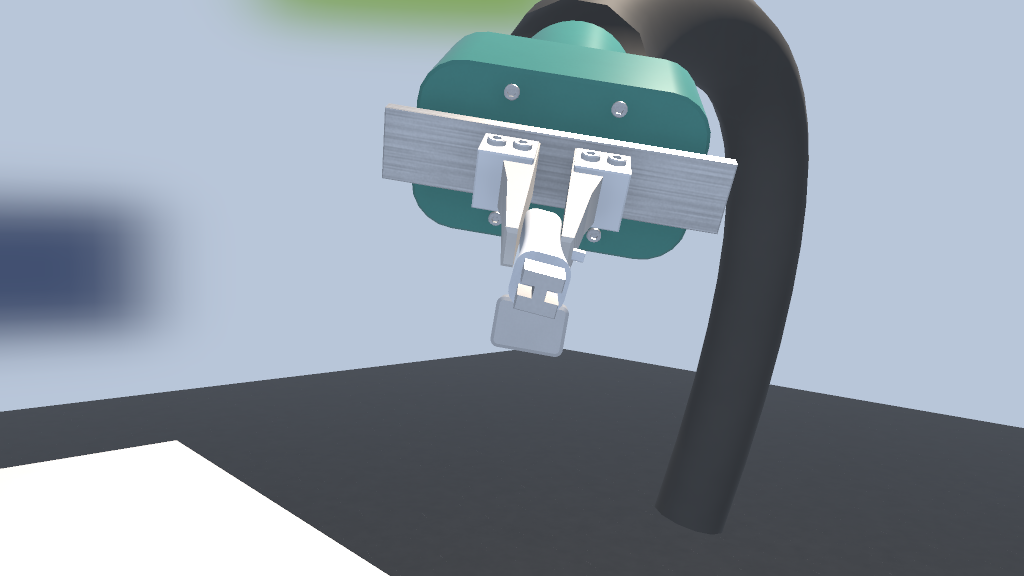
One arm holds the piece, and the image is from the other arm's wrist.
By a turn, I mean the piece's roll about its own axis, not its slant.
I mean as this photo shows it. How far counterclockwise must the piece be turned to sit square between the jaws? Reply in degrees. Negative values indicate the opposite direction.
+6
